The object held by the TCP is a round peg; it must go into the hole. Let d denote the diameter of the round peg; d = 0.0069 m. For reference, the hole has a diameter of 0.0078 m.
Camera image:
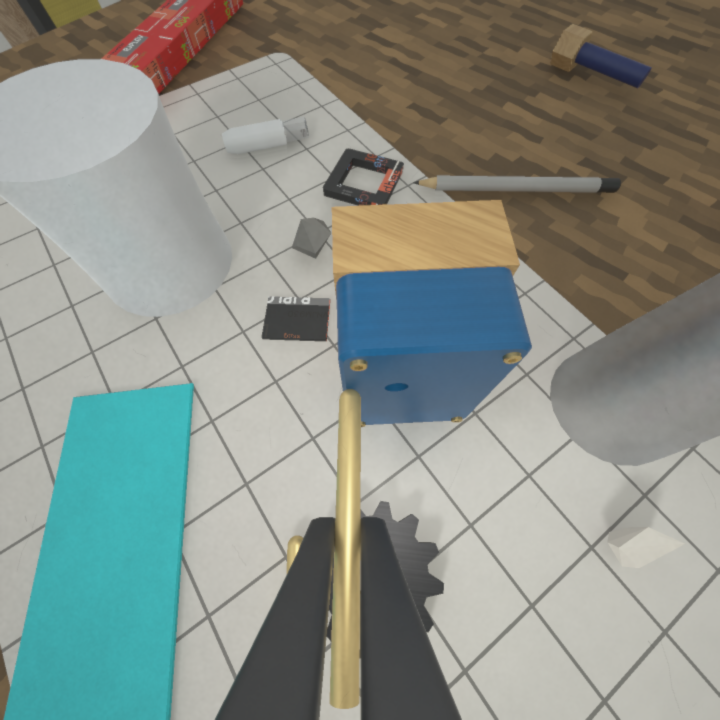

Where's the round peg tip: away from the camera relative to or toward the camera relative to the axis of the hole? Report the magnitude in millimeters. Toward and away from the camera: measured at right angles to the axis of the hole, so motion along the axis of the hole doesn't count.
toward, 1 mm
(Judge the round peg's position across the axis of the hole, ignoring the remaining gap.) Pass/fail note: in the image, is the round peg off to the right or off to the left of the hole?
Off to the left
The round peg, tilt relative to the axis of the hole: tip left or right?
right
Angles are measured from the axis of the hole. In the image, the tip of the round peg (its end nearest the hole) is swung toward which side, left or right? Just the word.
right
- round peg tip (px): [350, 389]
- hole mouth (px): [396, 387]
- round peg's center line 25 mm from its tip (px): [348, 471]
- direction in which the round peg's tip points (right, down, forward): [0.01, -0.91, 0.41]
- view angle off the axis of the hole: 70 deg
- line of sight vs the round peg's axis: 70 deg
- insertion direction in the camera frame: [-0.05, -0.91, 0.42]
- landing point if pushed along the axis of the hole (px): [350, 389]
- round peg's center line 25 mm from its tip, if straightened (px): [353, 470]
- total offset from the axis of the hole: 15 mm
